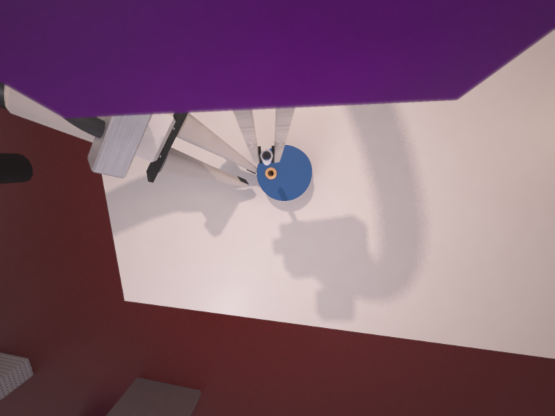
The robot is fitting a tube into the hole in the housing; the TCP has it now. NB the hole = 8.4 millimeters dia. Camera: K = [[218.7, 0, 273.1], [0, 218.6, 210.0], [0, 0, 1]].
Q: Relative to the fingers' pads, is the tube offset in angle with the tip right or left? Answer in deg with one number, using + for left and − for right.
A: 0.0
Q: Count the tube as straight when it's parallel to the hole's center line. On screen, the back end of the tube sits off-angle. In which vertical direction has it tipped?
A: Up
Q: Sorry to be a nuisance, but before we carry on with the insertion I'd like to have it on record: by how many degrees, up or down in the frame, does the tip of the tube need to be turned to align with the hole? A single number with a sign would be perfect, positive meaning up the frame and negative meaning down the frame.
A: +3.0°
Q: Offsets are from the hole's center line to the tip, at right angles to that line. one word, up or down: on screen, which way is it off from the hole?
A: up
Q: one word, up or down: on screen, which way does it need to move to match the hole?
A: down
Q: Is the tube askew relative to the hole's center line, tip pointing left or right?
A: Left
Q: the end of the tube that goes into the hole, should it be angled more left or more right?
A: right
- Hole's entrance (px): (270, 173)
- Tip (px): (266, 161)
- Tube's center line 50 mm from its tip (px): (266, 159)
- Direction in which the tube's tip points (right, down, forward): [-0.03, -0.18, 0.98]
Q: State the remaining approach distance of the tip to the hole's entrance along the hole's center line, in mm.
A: Can't tell exactly when looking along the axis: roughly 42 to 74 mm. A look from the side would settle it.
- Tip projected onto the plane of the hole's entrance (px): (277, 160)
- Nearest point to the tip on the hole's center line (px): (258, 177)
